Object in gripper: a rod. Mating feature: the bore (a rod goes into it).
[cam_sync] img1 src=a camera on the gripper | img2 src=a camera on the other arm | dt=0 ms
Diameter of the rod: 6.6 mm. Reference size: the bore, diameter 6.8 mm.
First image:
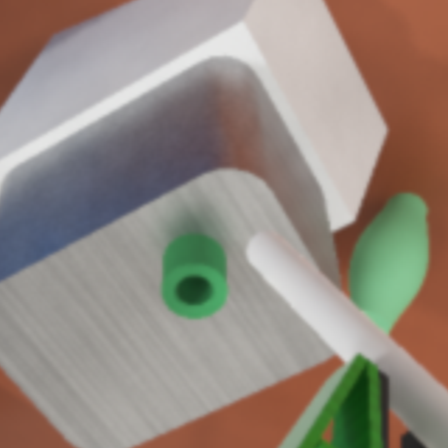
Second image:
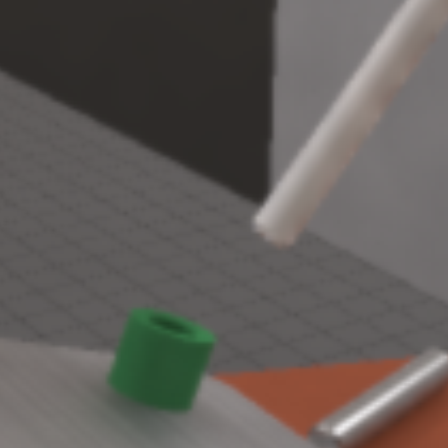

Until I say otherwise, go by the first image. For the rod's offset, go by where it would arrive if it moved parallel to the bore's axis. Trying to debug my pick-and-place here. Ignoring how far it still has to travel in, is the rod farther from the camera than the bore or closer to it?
Closer
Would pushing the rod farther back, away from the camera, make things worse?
No
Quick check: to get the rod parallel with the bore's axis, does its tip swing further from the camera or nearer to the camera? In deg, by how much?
10.4 degrees nearer
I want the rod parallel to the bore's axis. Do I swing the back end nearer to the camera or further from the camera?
Further
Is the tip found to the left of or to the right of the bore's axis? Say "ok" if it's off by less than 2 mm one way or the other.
Right
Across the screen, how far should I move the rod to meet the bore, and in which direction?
13 mm to the left
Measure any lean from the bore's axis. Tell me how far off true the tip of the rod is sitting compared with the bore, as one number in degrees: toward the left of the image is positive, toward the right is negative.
17.7°
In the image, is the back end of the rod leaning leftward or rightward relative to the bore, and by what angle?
Rightward, 17.7°
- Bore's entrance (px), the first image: [194, 292]
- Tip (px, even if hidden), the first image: [263, 247]
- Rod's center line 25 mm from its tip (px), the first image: [322, 305]
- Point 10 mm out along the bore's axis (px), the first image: [194, 324]
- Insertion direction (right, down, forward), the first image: [-0.03, -0.68, 0.73]
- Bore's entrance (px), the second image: [173, 325]
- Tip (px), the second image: [268, 238]
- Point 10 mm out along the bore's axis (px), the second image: [197, 257]
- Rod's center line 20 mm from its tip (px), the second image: [346, 126]
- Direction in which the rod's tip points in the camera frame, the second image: [-0.57, 0.82, 0.04]
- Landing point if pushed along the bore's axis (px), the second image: [239, 317]
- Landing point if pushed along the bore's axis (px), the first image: [260, 208]
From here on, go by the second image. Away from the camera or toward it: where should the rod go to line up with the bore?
Toward it
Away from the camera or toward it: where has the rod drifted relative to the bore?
Away from it
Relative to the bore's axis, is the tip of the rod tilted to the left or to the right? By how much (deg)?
15.0 degrees left
